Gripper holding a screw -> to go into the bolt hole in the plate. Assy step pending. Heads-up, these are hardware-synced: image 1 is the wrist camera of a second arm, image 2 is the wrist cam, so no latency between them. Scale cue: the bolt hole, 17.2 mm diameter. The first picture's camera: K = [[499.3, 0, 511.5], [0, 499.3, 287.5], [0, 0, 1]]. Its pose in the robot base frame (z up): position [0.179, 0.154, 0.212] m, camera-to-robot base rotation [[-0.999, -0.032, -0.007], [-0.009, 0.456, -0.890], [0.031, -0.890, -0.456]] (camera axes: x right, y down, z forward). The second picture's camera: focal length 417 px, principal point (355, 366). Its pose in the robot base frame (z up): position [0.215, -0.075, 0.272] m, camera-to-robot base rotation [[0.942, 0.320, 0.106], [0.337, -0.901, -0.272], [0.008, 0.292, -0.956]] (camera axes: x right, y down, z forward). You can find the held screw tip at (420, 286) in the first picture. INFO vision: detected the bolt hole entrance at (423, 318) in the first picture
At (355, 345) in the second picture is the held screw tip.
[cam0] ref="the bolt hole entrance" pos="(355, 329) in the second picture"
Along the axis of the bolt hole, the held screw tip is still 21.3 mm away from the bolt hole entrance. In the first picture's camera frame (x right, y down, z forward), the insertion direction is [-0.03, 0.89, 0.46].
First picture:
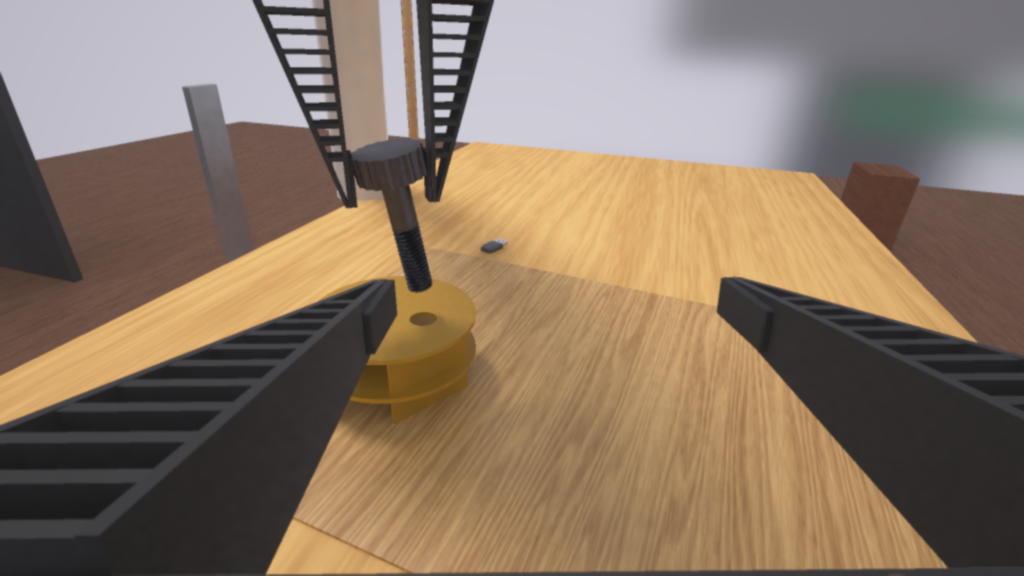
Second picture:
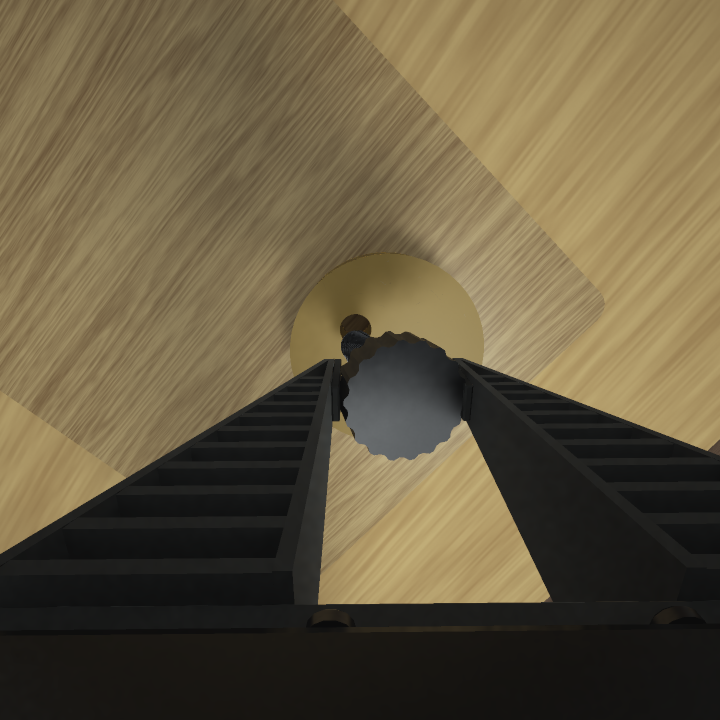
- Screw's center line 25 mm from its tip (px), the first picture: (411, 250)
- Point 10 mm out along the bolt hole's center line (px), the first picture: (422, 304)
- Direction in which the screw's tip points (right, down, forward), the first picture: [0.11, 0.84, 0.53]
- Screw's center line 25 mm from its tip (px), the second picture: (366, 356)
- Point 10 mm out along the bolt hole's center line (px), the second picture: (355, 333)
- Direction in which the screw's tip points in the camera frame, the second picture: [-0.18, -0.25, 0.95]
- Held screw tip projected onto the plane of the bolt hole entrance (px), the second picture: (355, 335)
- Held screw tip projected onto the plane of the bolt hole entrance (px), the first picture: (422, 316)
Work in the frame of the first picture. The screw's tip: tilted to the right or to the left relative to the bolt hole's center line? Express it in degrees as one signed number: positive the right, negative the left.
+9
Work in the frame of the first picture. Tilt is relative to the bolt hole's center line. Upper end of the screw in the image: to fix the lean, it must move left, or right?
right
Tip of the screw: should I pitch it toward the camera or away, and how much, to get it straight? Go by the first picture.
Toward, 4°
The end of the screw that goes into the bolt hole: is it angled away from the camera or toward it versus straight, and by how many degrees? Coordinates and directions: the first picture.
Away from the camera, 4°
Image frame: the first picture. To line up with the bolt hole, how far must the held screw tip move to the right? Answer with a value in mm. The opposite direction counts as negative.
+0.5
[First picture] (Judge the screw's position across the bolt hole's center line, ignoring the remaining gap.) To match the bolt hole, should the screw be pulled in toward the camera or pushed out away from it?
Pulled in
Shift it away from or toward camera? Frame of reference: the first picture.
Toward
